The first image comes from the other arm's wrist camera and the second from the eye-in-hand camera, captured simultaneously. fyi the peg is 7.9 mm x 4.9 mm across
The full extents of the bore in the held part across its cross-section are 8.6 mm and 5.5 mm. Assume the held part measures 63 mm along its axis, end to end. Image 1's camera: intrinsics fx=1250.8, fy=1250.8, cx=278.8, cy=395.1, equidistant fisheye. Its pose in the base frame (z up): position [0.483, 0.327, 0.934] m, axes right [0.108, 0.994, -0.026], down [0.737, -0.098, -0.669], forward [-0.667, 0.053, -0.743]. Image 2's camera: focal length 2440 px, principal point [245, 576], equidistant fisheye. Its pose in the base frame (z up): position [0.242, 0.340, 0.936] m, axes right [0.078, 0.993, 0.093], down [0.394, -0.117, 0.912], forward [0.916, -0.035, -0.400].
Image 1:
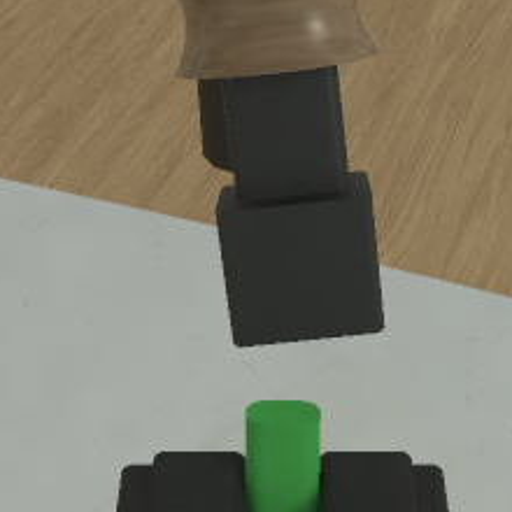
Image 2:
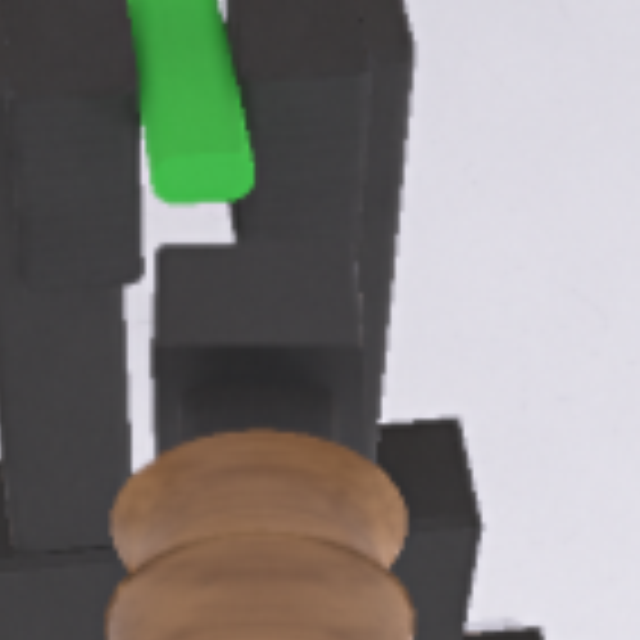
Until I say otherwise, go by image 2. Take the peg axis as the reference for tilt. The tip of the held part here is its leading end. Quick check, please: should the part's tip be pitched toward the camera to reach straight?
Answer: Yes
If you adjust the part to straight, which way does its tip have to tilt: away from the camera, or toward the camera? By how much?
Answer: Toward the camera, 9 degrees
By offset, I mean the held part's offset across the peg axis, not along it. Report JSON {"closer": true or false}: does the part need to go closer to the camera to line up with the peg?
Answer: {"closer": true}
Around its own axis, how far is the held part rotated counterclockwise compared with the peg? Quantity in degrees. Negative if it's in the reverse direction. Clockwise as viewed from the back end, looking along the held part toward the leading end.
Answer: 0
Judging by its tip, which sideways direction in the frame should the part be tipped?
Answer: Left
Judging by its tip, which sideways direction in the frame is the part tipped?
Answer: Right
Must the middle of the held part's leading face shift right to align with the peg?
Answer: no
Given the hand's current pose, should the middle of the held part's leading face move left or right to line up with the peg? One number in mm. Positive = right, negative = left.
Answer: -2
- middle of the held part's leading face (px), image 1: [308, 321]
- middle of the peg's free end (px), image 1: [282, 412]
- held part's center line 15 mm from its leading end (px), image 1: [291, 173]
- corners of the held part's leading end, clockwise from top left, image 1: [238, 311], [378, 296], [385, 333], [233, 349]
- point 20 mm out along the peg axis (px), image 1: [283, 236]
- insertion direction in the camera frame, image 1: [0.00, 0.86, 0.51]
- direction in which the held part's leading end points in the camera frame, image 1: [0.12, 0.92, 0.37]
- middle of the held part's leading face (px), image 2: [256, 305]
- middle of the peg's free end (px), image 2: [203, 178]
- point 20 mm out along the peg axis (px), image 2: [235, 357]
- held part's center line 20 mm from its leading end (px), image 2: [258, 472]
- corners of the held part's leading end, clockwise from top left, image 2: [154, 240], [356, 239], [353, 367], [159, 369]
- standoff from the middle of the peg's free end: 12 mm
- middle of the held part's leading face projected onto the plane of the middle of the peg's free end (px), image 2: [236, 202]
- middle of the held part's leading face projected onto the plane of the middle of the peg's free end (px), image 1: [307, 425]
